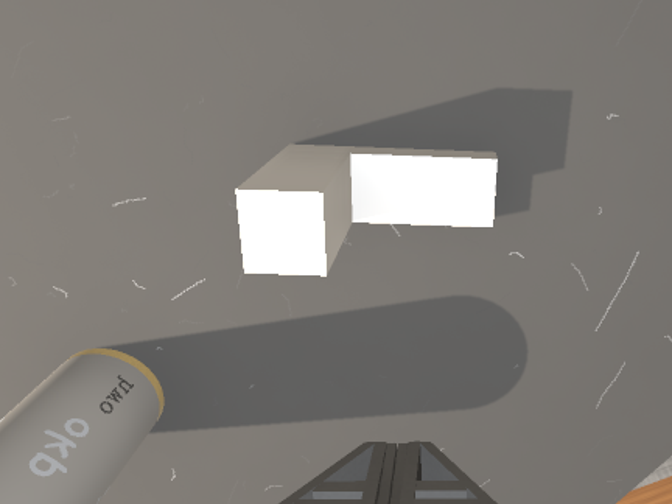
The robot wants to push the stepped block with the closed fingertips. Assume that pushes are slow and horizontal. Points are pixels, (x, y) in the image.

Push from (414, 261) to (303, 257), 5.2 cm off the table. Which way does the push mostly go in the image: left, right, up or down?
left

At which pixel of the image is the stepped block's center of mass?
(342, 197)

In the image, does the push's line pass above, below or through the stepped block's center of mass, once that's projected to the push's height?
Below it

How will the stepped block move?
It slides, and turns clockwise by about 25° (seen from above).
